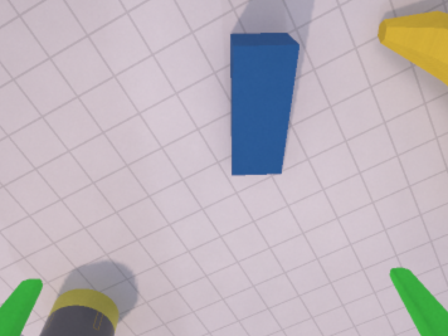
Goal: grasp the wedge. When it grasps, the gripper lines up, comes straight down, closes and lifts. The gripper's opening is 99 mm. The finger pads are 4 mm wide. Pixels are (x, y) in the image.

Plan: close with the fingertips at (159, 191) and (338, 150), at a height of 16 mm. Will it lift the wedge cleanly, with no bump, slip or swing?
No
